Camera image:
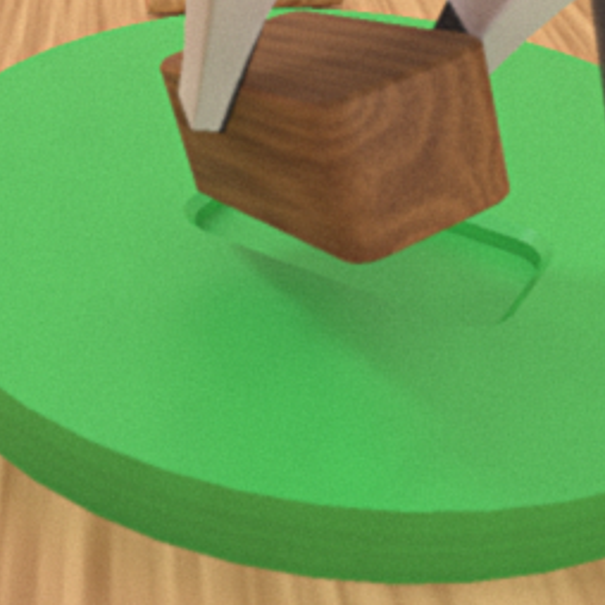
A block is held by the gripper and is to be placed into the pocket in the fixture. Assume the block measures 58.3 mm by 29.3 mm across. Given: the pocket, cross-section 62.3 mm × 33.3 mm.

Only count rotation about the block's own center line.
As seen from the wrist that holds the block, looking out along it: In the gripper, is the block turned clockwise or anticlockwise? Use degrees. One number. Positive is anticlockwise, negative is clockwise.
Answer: 4
